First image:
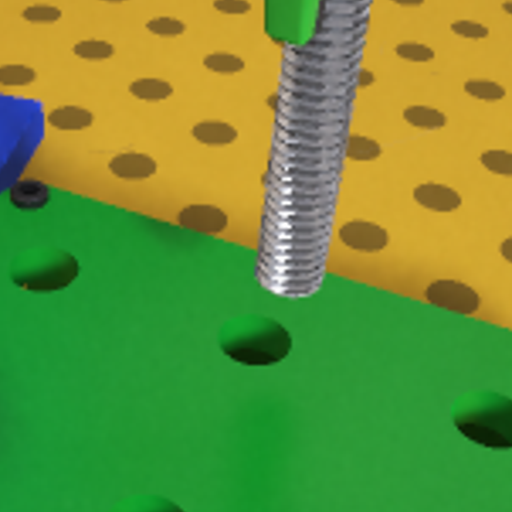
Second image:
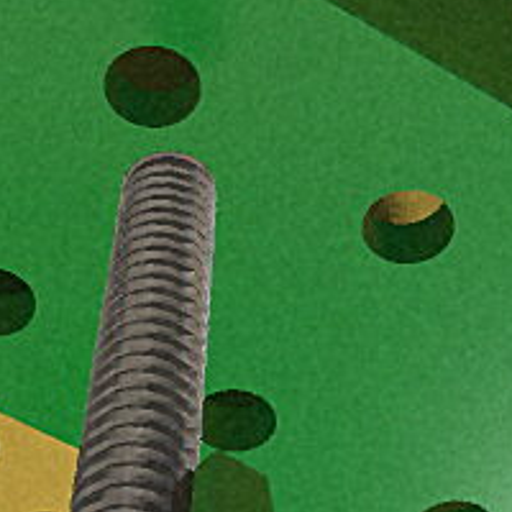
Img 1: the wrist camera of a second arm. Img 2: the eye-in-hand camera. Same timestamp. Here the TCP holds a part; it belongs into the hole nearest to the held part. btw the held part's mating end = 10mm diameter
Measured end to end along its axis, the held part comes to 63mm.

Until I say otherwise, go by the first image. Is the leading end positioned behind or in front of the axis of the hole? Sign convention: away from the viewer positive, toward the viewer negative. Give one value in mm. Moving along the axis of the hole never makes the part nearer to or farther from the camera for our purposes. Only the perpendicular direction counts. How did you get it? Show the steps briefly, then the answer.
The first image: leading end at (288, 277), hole at (254, 339)
The second image: leading end at (170, 185), hole at (152, 87)
Let g be the gap along the axis, d the offset away from the first image's camera, and s the offset to the right in the first image
s ≈ 3.7 mm
In the first image it looks 9.3 mm out along the axis: 0.73 g + 0.68 d - 0.01 s = 9.3
In the second image it looks 9.8 mm out along the axis: 0.57 g - 0.81 d + 0.14 s = 9.8
Solving: g = 14.2 mm, d = -1.5 mm
Answer: -1.5
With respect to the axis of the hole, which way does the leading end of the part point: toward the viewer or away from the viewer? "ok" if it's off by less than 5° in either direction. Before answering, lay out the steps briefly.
Leading end at (288, 277)
30 mm back along its center line: (316, 91)
If it were straight, that would be at (316, 91)
The difference has a component of 0.0 px away from the viewer
At about 4.0 px/mm, that's 0.0 / 4.0 = 0.0 mm
Its tail end leans asin(0.0 / 30) = 0° that way
Answer: ok
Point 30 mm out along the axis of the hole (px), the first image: (276, 175)
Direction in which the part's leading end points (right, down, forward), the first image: [-0.08, 0.78, 0.62]
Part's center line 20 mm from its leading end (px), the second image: (153, 329)
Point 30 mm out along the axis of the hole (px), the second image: (124, 274)
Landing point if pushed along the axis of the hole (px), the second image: (179, 106)
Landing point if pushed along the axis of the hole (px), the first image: (277, 349)
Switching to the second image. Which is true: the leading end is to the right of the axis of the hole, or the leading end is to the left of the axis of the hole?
Right
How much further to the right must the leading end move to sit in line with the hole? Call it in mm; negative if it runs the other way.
-3.3
